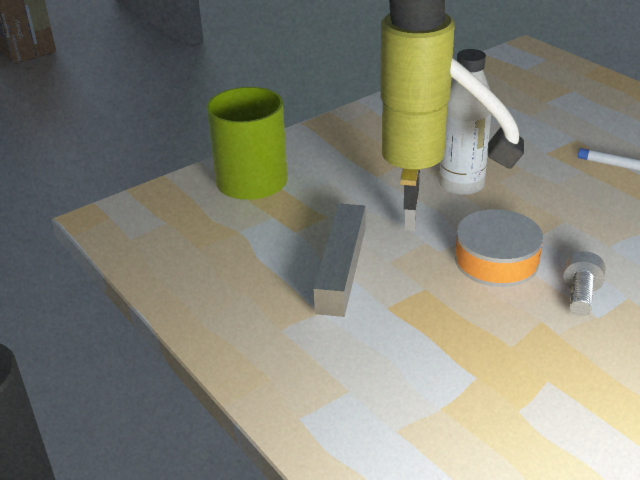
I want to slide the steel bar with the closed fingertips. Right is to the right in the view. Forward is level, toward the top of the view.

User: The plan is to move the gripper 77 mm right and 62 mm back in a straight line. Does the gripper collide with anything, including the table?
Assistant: Yes.
